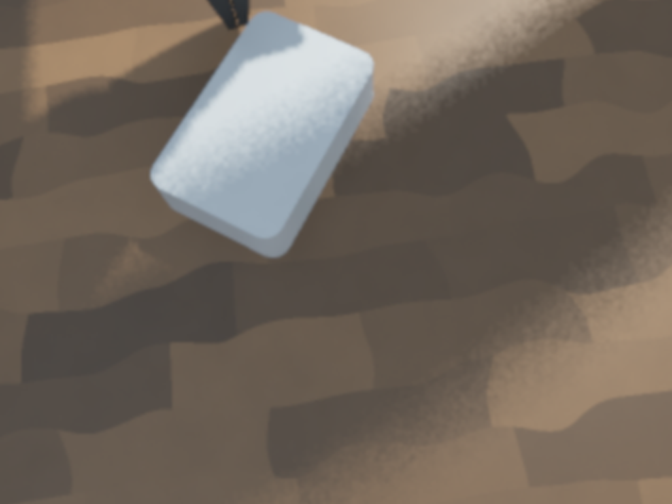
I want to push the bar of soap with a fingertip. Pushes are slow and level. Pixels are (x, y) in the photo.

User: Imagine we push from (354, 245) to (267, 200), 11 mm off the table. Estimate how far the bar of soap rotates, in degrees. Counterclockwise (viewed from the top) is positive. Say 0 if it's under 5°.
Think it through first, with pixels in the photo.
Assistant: In the photo, it goes mostly left.
The center of mass is at (269, 130).
The push's line passes below the center of mass.
Pushing left, below the center of mass, turns it clockwise.
Answer: -21
